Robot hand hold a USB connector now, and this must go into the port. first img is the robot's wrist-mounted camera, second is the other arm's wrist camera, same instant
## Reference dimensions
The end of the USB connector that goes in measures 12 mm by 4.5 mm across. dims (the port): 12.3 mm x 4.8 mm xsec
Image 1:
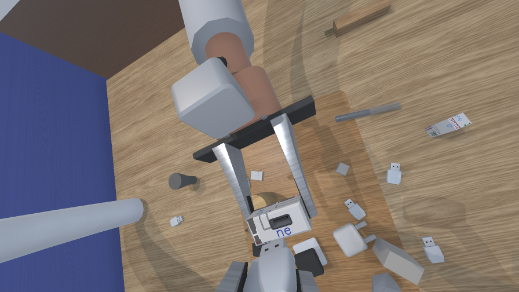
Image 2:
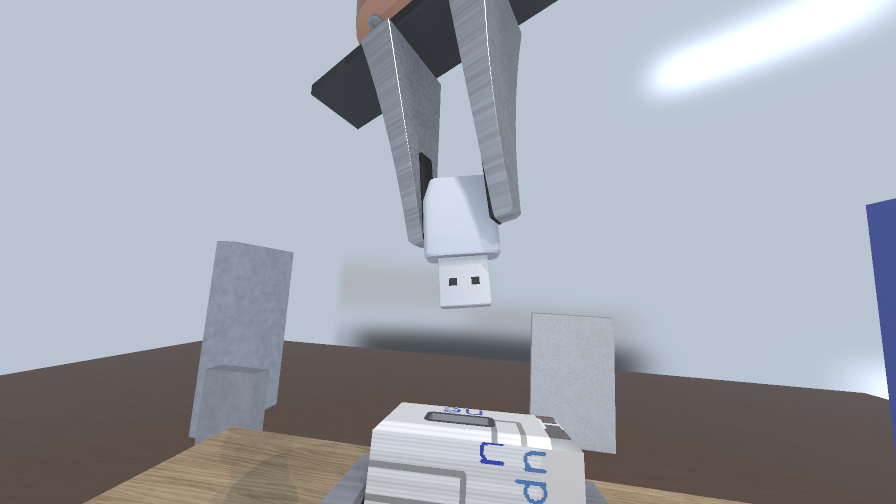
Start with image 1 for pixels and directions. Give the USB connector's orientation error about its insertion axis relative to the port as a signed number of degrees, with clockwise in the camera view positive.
-2°
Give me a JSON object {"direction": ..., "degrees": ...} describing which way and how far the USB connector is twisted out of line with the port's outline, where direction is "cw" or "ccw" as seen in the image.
{"direction": "ccw", "degrees": 2}
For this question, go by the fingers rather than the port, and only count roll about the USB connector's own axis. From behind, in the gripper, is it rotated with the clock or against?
against
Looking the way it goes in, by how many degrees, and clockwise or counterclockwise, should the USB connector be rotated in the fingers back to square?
It should be rotated 29° clockwise back to square.
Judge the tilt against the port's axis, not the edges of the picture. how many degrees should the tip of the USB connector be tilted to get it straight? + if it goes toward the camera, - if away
+3°
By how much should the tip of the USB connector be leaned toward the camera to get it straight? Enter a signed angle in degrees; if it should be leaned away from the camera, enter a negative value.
3°
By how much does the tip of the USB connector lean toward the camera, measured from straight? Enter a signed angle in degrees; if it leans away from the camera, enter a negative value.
-3°
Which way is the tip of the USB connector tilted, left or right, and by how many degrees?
Left, 6 degrees
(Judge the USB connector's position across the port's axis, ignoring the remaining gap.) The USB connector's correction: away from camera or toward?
Toward the camera.
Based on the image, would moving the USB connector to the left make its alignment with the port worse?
No
